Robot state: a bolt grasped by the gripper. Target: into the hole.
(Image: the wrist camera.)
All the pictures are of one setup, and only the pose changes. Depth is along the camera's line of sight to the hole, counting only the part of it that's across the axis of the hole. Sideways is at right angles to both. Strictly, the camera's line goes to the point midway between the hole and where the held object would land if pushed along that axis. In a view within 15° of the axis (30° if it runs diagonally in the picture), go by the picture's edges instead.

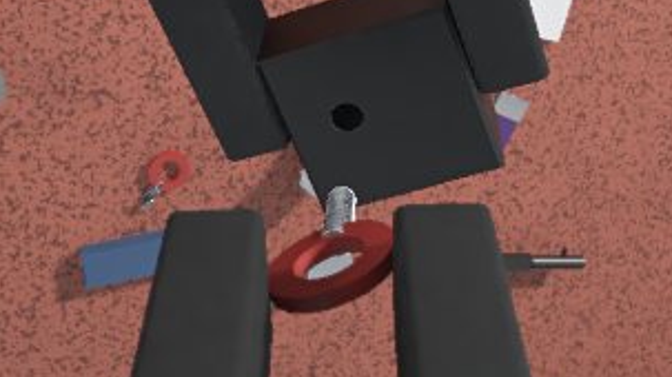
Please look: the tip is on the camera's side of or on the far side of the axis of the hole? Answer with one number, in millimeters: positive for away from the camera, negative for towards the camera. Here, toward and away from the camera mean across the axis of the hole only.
-1

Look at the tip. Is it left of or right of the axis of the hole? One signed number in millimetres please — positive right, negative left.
0

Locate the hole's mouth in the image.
(347, 118)

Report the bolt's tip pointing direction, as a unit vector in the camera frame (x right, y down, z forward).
[0.09, -0.25, 0.96]

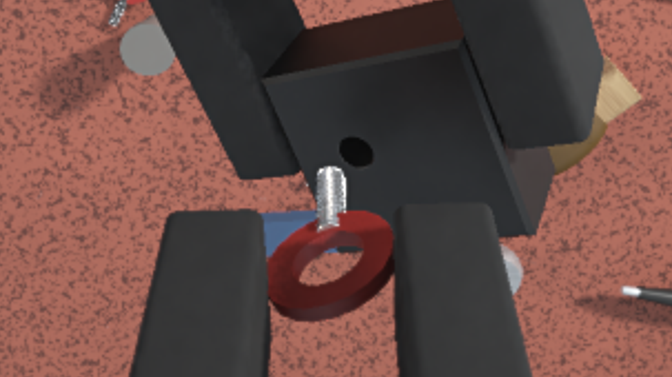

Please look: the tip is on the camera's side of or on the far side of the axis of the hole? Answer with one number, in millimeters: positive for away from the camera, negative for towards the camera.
1

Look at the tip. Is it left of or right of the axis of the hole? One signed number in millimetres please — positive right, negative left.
-1

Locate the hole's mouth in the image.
(355, 153)

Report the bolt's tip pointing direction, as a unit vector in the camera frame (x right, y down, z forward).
[0.01, -0.41, 0.91]

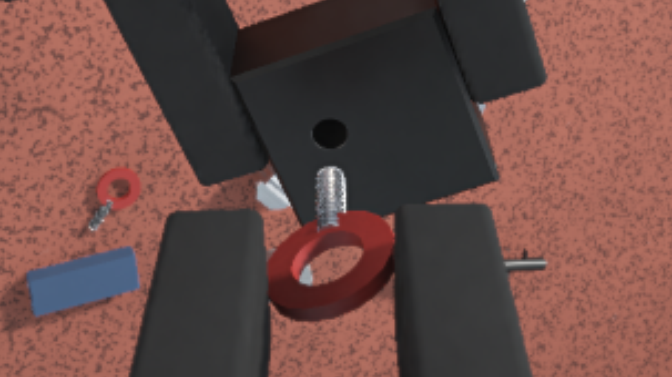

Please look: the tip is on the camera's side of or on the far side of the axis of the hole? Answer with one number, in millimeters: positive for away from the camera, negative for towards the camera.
0

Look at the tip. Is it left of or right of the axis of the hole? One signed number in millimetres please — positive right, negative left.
0

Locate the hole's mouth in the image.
(330, 134)

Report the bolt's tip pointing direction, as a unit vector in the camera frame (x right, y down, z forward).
[0.01, -0.41, 0.91]

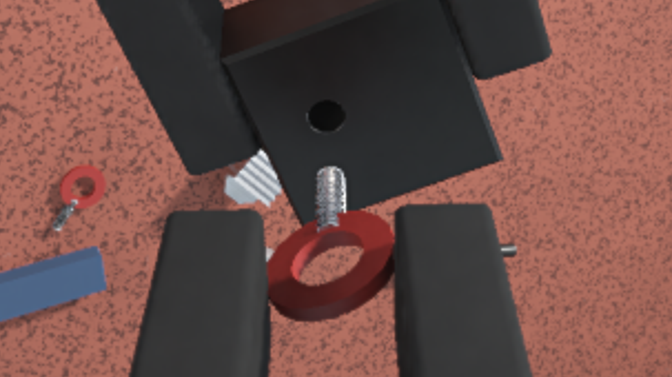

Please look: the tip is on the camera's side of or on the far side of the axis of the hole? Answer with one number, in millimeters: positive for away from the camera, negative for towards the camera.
6

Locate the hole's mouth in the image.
(326, 117)

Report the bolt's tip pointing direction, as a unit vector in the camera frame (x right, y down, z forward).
[0.01, -0.41, 0.91]

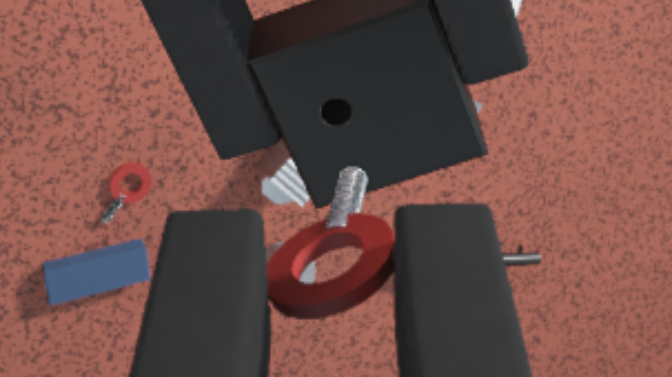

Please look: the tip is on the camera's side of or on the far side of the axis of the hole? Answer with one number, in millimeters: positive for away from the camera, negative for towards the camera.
-6

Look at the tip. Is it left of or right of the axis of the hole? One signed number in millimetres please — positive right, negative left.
2

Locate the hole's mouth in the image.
(336, 112)

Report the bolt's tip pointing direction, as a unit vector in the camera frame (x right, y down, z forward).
[0.18, -0.41, 0.89]

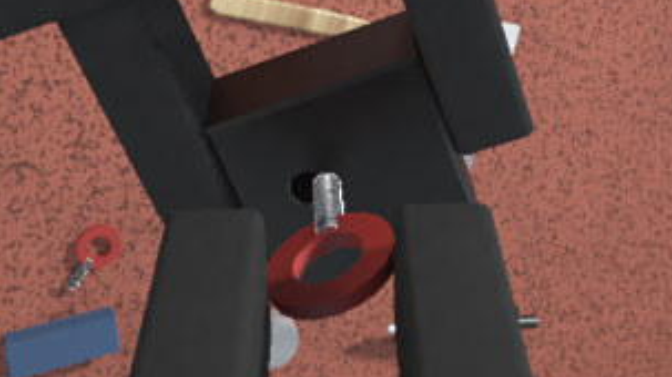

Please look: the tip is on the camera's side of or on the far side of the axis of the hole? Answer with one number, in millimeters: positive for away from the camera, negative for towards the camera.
-2

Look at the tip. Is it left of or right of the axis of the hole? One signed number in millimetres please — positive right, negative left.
3

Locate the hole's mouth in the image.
(308, 188)

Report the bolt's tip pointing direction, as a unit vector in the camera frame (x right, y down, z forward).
[-0.02, -0.36, 0.93]

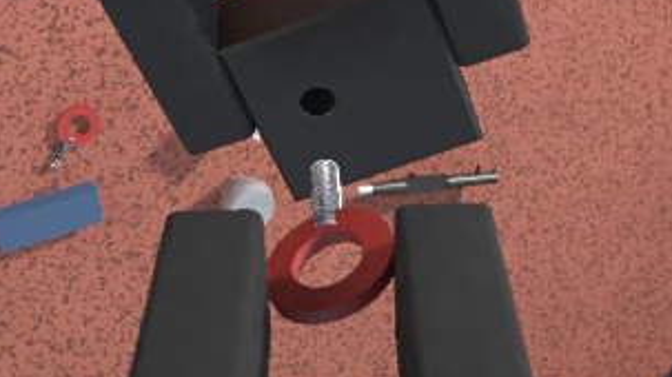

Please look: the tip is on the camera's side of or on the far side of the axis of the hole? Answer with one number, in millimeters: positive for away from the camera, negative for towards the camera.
1

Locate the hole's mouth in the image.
(317, 102)

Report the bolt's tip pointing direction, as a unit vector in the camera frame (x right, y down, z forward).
[-0.04, -0.47, 0.88]

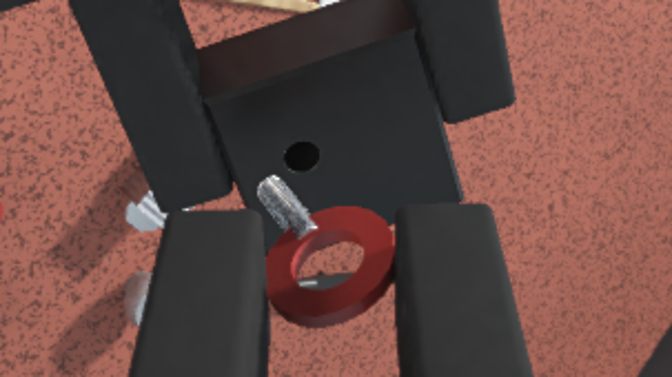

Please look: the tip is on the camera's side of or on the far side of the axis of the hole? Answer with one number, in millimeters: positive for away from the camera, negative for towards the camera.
-1

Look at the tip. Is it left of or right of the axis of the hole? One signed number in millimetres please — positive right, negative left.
-5

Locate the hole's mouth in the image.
(302, 157)

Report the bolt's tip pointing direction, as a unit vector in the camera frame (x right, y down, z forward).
[-0.44, -0.35, 0.83]
